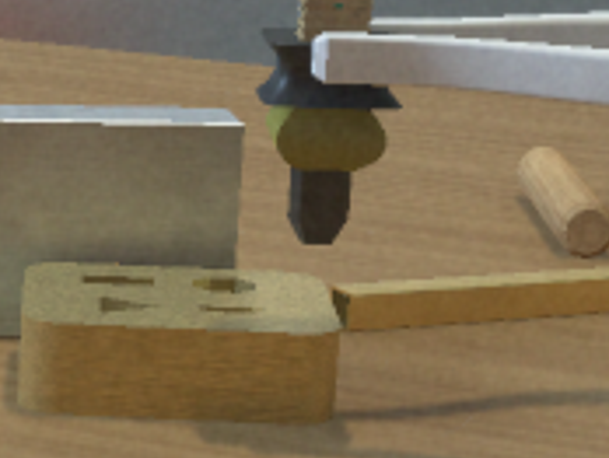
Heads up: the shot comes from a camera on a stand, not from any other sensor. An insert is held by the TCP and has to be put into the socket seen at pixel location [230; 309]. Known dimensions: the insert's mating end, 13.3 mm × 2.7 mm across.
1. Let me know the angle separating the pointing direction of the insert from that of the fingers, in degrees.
90°

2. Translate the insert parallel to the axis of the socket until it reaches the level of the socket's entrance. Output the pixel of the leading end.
[310, 324]

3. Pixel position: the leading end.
[316, 244]

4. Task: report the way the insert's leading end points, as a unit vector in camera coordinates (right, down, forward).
[-0.03, 0.94, 0.33]

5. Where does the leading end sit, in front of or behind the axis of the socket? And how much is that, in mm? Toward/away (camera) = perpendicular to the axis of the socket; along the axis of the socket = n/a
Can't tell exactly from this view: probably between 13.0 mm in front and 0.0 mm. A closer look or another angle would help.

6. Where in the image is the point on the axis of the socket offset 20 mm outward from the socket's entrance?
[236, 222]

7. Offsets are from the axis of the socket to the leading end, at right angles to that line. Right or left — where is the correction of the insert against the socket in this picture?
Left

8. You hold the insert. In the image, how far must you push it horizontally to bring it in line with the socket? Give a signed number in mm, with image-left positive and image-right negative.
+17.8 mm
